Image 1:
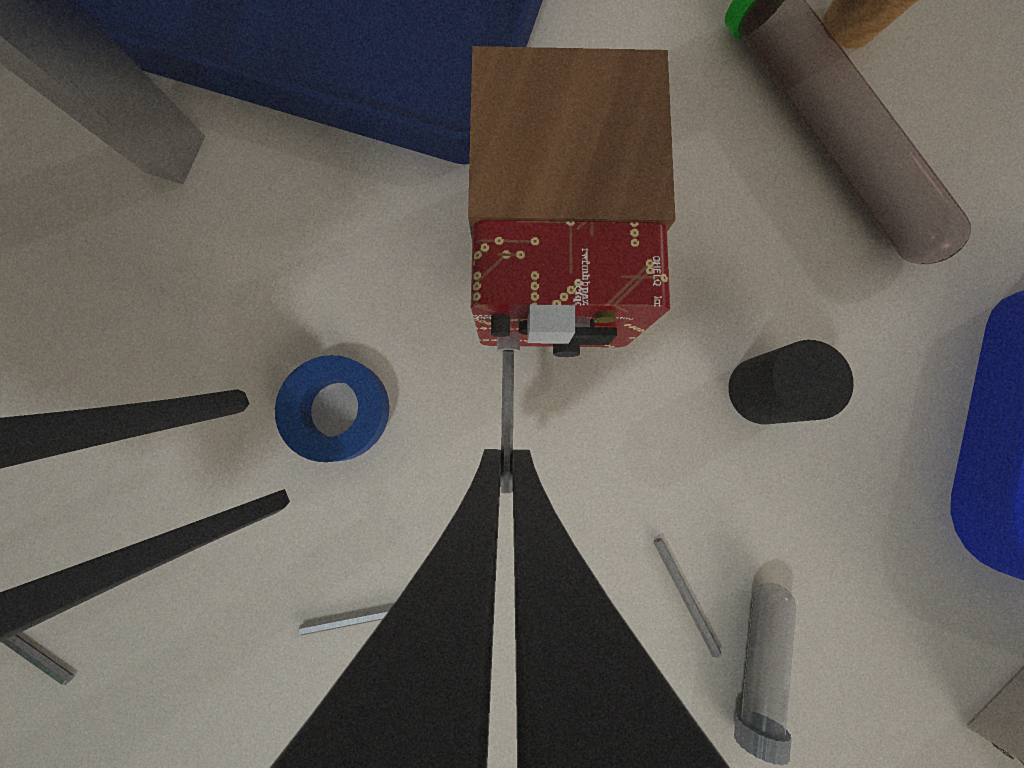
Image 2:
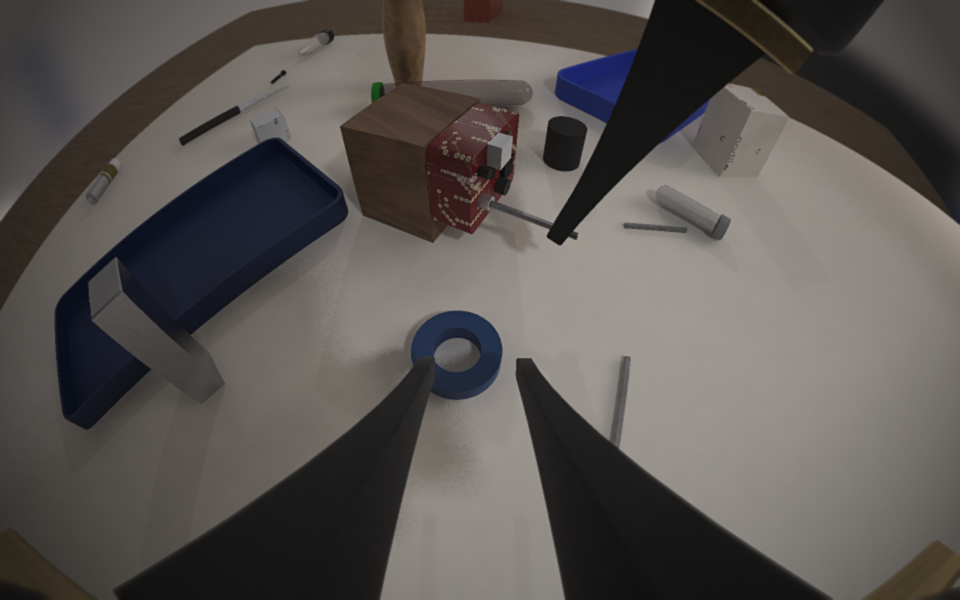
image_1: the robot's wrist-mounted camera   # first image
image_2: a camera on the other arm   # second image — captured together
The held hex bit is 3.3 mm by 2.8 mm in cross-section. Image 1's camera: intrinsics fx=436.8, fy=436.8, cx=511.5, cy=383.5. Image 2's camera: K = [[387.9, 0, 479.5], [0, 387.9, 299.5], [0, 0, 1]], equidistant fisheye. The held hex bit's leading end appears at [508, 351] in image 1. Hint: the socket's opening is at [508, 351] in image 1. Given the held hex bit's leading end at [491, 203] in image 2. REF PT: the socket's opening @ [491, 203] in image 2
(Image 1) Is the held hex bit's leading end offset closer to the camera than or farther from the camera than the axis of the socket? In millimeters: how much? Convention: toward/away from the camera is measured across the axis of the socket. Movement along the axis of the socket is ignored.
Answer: 0.0 mm
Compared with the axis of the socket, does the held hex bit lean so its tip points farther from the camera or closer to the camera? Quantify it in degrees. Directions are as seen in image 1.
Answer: Closer, 0.2°
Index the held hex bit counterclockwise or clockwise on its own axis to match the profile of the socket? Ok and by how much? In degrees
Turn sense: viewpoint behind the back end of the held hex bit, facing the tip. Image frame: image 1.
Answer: Can't tell exactly from this view: somewhere between 36.0° clockwise and 4.0° counterclockwise. I'd look again from closer, or from another side.
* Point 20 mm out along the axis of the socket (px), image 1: [507, 422]
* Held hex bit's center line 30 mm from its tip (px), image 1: [506, 459]
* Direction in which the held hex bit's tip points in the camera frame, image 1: [0.01, -0.99, 0.14]
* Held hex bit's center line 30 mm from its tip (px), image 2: [557, 228]
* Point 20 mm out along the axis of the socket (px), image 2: [534, 219]
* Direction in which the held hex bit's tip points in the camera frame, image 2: [-0.89, -0.39, 0.24]
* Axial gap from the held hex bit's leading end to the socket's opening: 0.2 mm
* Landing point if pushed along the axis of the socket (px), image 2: [491, 203]
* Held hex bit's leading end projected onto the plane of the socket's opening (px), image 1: [508, 351]
